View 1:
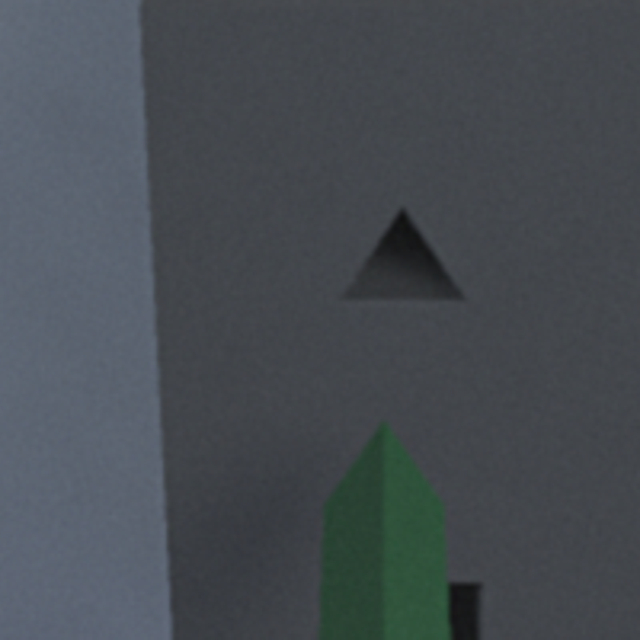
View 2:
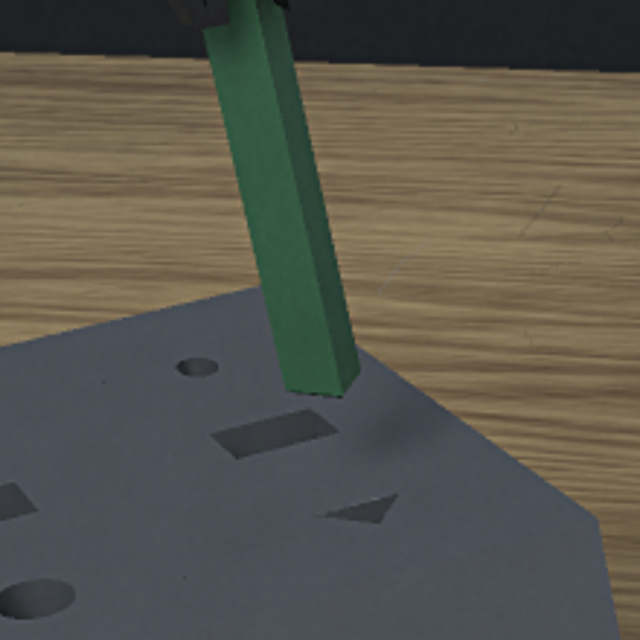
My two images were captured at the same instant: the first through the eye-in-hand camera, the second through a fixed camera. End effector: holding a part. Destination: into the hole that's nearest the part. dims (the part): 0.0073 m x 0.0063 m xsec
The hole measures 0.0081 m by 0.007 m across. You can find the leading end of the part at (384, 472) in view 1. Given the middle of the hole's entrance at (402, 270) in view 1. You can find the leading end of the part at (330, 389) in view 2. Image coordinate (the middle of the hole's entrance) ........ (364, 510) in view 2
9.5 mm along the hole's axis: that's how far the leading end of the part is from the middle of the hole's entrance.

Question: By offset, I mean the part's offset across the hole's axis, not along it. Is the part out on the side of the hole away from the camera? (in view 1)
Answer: Yes
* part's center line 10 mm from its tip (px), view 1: (384, 594)
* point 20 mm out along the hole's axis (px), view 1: (405, 490)
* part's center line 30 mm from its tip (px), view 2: (258, 66)
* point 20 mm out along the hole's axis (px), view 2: (317, 299)
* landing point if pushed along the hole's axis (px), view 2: (352, 486)
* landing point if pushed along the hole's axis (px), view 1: (384, 370)
